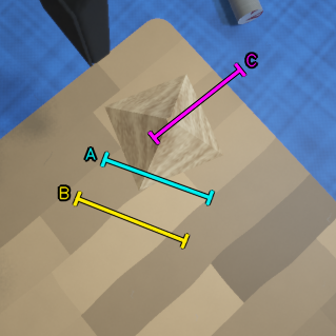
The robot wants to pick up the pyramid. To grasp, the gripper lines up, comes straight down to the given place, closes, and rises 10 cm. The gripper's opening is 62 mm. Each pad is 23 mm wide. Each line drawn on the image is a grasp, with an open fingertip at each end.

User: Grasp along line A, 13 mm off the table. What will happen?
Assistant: It slips out of the fingers as they lift.
